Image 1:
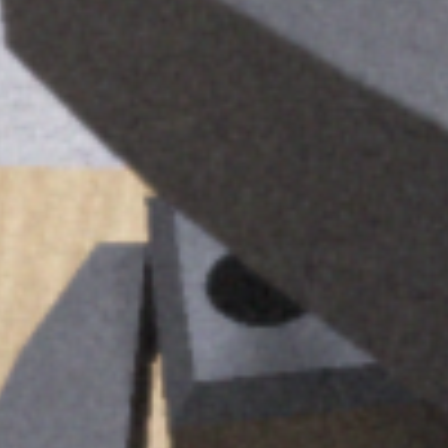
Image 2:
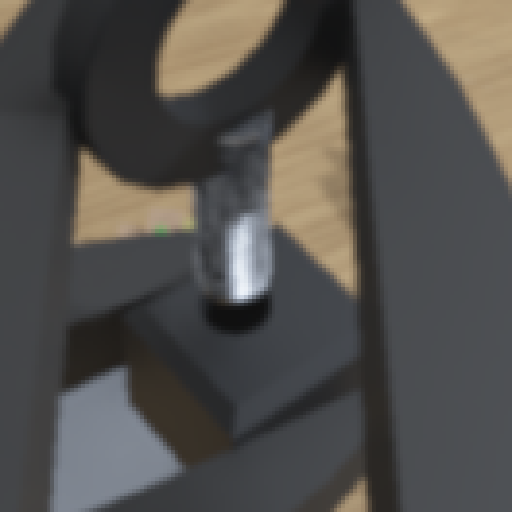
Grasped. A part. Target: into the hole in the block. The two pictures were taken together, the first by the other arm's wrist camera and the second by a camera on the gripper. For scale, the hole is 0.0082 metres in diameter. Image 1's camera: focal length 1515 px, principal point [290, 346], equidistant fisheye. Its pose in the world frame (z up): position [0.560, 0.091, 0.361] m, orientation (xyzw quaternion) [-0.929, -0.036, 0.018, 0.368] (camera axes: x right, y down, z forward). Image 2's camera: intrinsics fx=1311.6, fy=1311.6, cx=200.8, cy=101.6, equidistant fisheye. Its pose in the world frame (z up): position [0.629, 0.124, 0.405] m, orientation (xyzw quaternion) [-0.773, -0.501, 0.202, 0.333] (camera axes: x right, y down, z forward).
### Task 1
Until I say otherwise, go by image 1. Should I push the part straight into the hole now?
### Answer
No. Move the part 0.9 mm left and 1.1 mm farther from the camera. Then slide it straight in.
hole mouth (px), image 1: [263, 284]
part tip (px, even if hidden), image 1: [277, 217]
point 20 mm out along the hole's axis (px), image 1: [261, 53]
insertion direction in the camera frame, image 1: [0.00, 0.67, 0.74]
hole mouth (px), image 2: [235, 304]
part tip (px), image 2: [232, 273]
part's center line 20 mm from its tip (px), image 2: [229, 146]
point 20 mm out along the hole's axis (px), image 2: [240, 187]
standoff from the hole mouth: 7.5 mm
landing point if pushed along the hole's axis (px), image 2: [231, 314]
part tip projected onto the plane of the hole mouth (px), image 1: [277, 295]
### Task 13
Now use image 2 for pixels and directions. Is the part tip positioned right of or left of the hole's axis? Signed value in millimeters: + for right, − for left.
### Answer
-0.4
